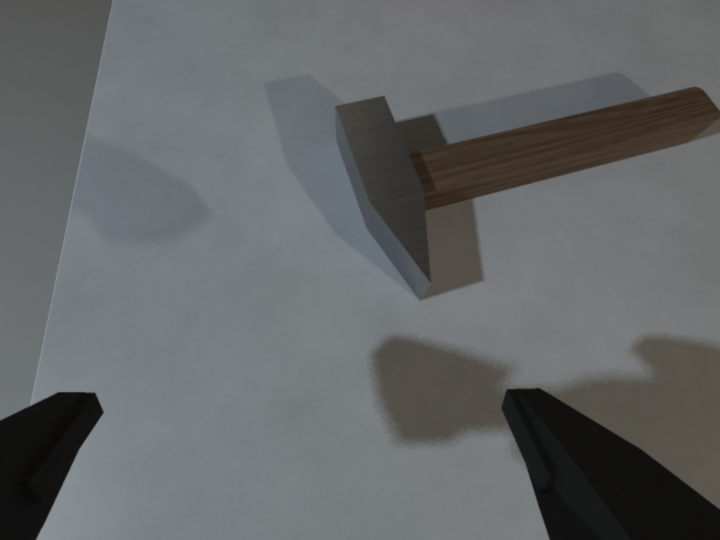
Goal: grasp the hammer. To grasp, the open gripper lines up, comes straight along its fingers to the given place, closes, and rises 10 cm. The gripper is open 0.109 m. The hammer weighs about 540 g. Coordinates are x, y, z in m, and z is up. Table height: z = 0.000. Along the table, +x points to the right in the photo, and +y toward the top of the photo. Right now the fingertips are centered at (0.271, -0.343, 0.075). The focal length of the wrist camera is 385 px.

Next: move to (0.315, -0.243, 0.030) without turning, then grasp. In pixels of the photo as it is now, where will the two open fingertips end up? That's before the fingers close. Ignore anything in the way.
(302, 182) and (529, 185)

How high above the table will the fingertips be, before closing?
0.030 m

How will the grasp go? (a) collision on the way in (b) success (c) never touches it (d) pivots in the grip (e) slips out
e
